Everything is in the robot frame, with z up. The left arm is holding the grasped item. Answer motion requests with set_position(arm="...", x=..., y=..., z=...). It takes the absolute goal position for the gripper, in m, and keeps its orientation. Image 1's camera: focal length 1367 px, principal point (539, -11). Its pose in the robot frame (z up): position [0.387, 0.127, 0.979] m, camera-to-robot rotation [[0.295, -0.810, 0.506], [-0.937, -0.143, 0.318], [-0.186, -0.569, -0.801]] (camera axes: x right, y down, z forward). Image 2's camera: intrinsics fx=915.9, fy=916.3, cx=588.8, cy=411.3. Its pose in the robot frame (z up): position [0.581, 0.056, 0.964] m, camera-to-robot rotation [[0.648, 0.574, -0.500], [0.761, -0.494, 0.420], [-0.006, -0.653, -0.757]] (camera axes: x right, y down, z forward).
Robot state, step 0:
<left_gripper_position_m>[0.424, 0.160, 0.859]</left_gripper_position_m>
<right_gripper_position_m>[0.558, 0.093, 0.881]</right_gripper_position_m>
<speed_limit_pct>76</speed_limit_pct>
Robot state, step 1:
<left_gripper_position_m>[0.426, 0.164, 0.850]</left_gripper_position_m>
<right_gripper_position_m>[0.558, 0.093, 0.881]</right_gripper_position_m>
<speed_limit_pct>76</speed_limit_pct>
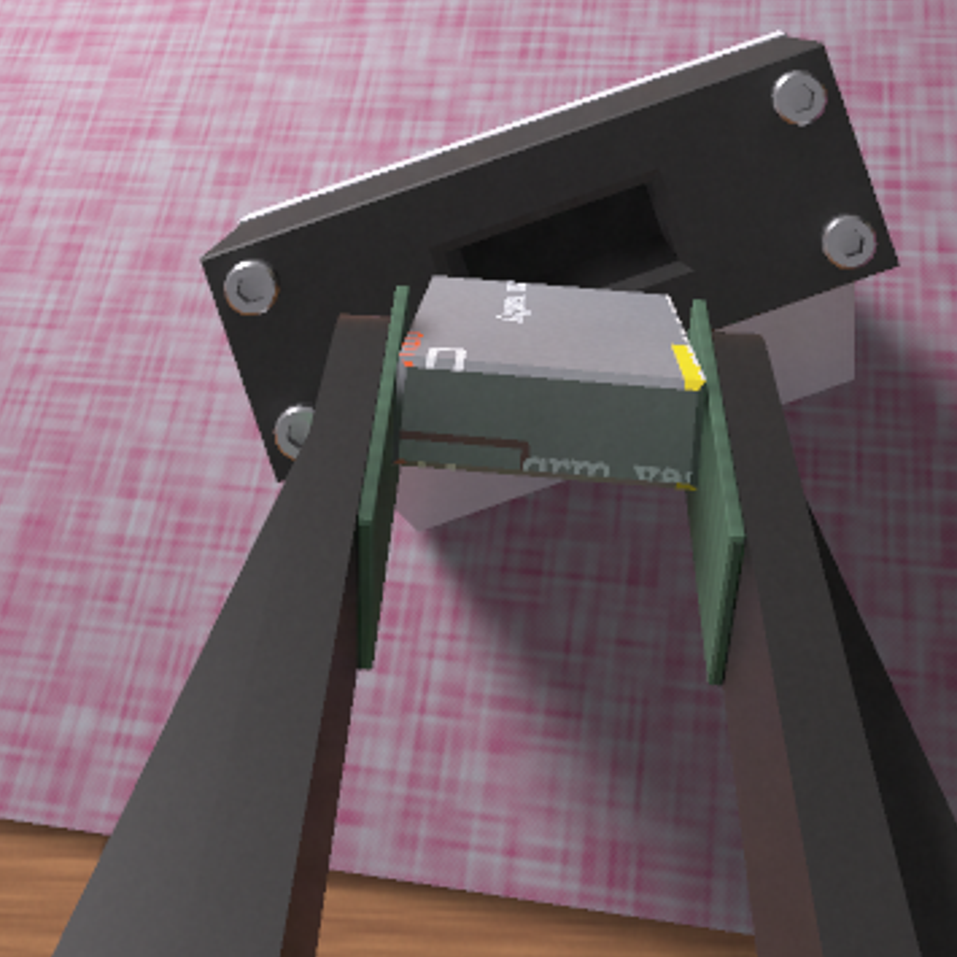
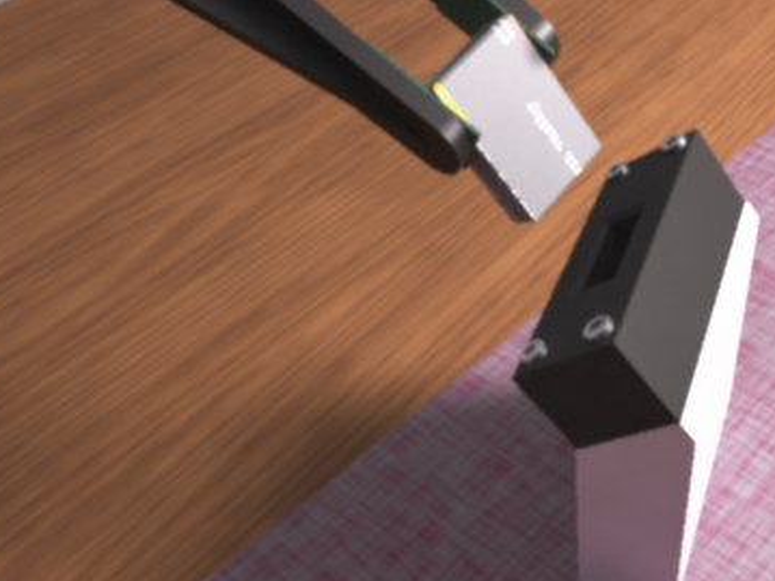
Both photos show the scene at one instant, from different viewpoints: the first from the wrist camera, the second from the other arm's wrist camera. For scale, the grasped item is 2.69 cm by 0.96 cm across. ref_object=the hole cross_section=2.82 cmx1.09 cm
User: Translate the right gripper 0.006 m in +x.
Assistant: set_position(arm="right", x=0.564, y=0.093, z=0.881)
